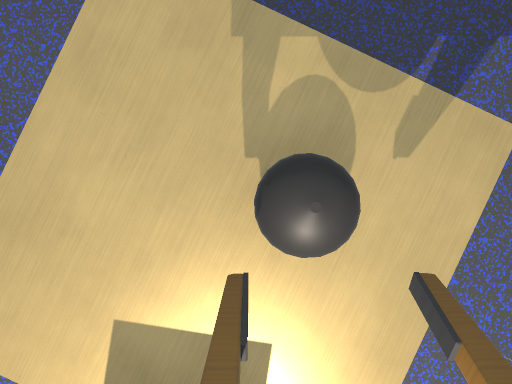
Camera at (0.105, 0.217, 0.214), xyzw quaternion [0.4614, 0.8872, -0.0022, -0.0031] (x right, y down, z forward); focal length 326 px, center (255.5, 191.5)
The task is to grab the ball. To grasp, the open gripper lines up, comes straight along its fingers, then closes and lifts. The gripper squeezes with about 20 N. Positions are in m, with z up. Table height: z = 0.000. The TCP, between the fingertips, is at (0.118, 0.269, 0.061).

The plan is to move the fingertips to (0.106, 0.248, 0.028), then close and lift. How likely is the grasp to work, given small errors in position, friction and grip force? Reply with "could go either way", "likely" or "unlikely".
likely

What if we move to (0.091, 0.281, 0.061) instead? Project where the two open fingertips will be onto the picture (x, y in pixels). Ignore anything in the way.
(303, 248) and (464, 248)

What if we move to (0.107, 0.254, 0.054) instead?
(238, 240) and (392, 240)

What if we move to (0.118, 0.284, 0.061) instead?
(274, 298) and (436, 298)

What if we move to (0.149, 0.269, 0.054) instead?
(212, 328) and (367, 327)
